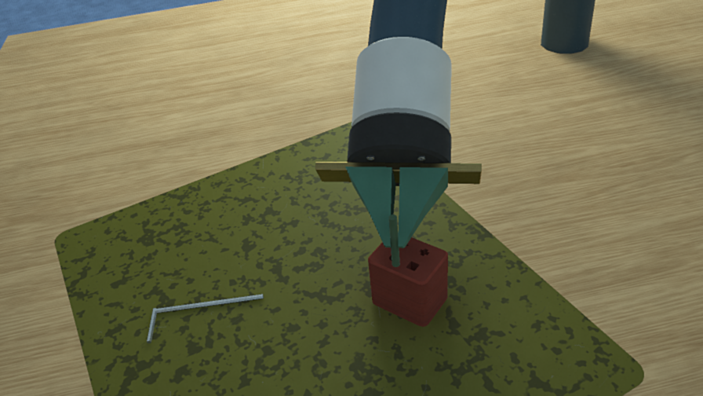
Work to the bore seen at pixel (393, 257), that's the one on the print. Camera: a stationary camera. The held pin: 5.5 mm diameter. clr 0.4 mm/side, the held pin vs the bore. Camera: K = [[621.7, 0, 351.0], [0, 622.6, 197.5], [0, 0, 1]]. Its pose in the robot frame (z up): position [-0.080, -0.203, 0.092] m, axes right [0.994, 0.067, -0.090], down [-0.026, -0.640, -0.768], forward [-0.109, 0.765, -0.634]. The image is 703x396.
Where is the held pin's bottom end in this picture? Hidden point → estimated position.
(396, 264)
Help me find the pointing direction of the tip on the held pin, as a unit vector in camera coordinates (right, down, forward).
[0.09, 0.77, 0.63]
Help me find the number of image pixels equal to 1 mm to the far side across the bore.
1.0
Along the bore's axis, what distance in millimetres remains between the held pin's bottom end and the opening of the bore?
2.0 mm
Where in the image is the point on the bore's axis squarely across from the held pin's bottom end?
(393, 255)
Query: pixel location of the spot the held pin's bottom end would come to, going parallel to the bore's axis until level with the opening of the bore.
(396, 266)
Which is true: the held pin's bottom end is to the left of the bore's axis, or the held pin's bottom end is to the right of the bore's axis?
Right
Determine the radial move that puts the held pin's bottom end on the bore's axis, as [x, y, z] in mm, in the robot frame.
[-1.8, 8.1, 0.0]
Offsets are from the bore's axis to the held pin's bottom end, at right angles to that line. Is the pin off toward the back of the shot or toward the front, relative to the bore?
Toward the front
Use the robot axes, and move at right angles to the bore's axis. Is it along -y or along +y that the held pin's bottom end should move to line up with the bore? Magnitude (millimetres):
8.1 mm +y
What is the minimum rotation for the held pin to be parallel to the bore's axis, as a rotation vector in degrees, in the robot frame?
[0, 0, 0]
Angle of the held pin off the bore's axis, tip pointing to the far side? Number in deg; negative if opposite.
0
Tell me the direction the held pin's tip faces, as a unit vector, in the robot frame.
[0.00, 0.00, -1.00]
